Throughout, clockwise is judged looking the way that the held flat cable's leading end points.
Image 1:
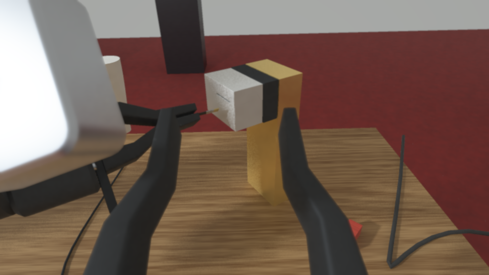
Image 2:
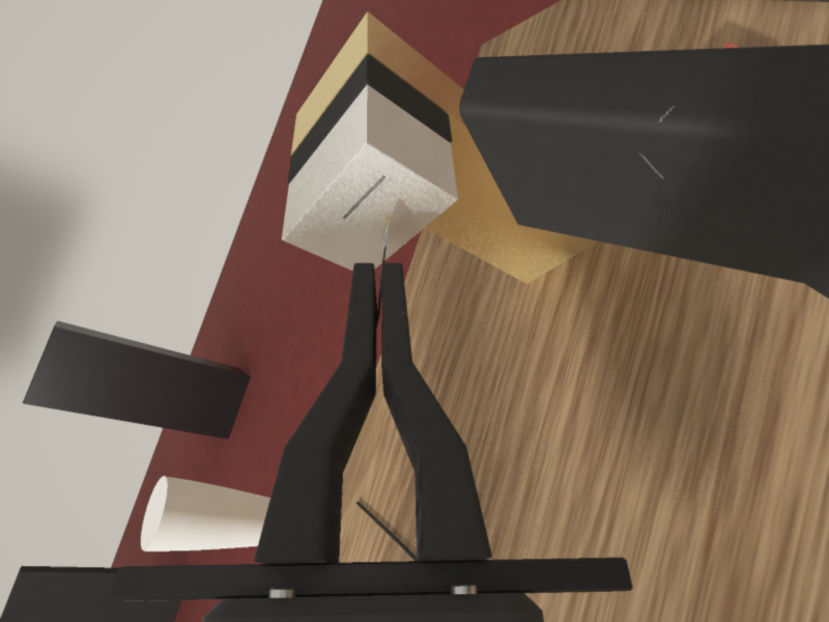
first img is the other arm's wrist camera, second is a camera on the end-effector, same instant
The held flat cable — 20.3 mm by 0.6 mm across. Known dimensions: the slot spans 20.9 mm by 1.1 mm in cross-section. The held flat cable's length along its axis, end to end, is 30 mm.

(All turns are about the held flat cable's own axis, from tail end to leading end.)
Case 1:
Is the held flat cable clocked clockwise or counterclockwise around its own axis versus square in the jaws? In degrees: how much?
clockwise, 5°
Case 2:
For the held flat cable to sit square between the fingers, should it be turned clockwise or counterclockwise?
counterclockwise
